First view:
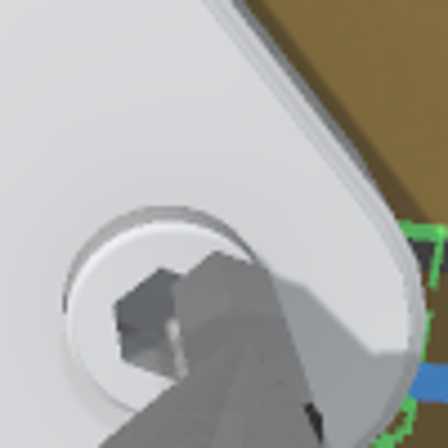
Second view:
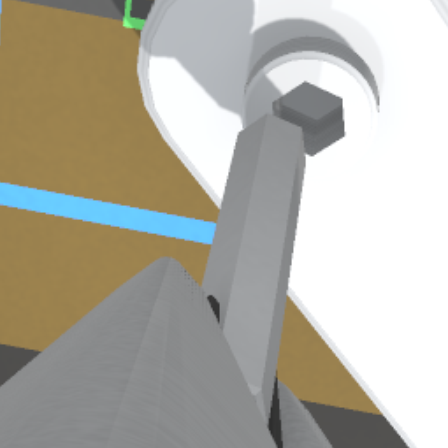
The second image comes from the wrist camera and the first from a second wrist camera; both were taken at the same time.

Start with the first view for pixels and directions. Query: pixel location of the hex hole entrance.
[170, 325]

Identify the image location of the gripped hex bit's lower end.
[223, 302]

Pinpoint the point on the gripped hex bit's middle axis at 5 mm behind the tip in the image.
[233, 338]

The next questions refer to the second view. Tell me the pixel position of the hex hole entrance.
[308, 119]

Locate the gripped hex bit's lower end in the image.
[272, 145]

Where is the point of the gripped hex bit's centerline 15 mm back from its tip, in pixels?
[251, 254]

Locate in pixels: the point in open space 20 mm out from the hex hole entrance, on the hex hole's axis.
[286, 266]

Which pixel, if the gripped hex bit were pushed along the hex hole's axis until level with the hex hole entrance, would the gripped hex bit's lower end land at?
[274, 137]

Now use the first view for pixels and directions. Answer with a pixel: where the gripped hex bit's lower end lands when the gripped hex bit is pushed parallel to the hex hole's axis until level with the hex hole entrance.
[221, 292]

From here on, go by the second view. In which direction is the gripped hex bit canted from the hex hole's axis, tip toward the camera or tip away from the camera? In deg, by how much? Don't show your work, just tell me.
0 degrees

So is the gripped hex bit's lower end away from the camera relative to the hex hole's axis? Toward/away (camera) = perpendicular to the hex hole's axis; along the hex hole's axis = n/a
Yes

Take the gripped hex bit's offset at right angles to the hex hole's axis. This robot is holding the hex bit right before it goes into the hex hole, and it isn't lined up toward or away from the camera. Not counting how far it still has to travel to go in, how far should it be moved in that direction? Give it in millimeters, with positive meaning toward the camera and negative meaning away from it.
+1.7 mm

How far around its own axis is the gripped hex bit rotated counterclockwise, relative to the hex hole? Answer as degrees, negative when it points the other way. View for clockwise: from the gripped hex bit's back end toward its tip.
1

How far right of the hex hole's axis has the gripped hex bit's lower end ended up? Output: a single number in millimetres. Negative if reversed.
-2.1

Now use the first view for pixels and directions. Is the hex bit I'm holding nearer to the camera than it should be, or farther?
It's nearer than it should be.

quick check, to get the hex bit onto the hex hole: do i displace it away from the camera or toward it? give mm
away from the camera, 0.9 mm
